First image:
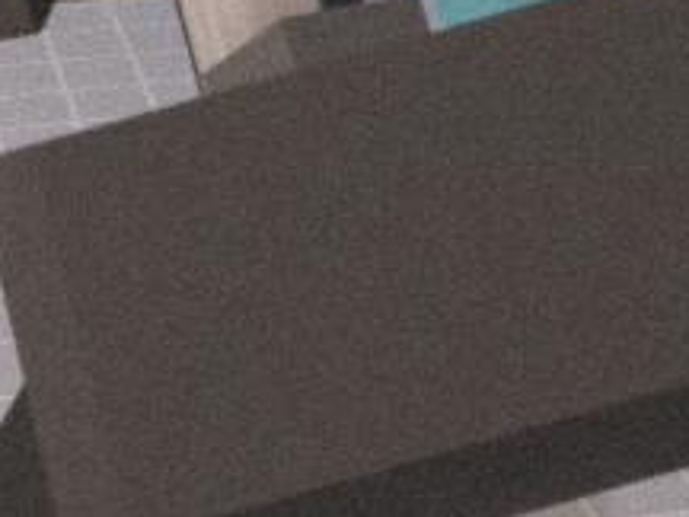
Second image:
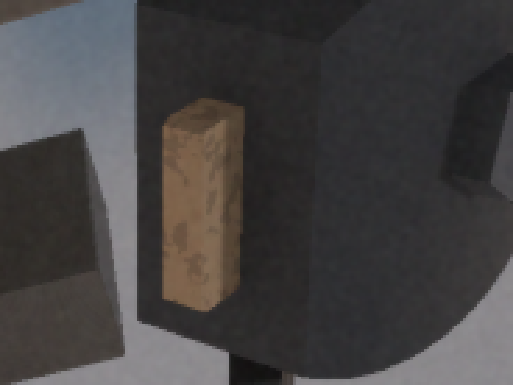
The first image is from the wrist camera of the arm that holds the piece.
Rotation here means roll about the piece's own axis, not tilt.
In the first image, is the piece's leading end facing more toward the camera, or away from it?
away
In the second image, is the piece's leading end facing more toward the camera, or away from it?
toward
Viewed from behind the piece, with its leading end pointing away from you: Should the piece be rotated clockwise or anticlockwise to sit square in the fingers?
clockwise
